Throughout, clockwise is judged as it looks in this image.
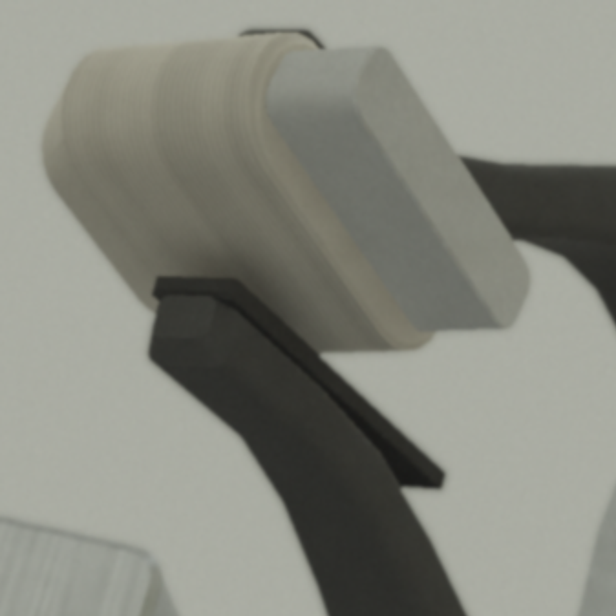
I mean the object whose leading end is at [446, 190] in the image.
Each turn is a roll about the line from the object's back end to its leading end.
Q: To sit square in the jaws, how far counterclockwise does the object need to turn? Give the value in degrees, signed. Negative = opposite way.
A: 15

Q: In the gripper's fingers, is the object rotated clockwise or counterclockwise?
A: clockwise
